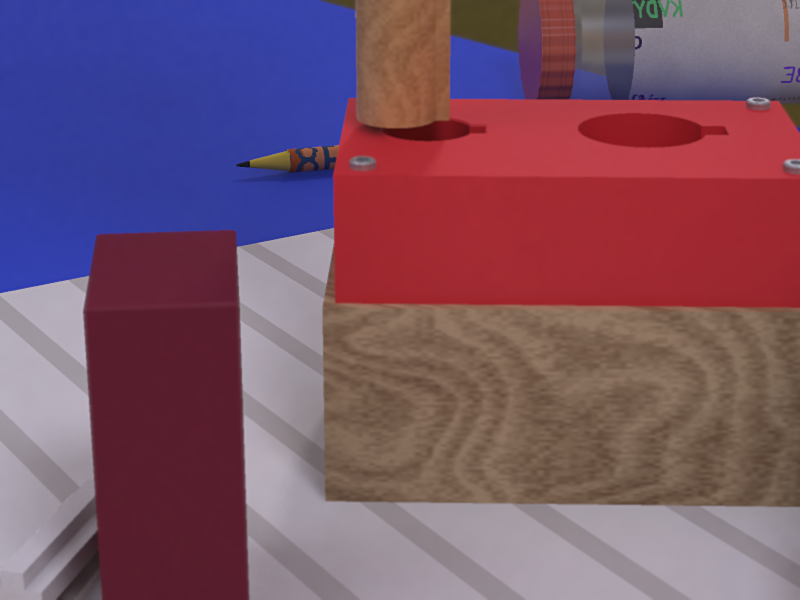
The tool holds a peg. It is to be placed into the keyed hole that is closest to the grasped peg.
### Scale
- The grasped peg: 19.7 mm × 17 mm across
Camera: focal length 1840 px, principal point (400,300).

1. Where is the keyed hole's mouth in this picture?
(427,128)
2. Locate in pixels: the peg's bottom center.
(396,117)
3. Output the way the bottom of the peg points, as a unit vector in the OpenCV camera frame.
[0.00, 0.94, 0.35]
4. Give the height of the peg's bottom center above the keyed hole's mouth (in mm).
2.2 mm
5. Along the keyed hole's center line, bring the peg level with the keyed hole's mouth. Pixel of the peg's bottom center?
(396,127)
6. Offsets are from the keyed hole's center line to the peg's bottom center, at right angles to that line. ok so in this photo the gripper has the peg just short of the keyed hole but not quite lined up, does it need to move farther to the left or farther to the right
farther to the right
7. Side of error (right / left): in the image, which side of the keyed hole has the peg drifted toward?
Left
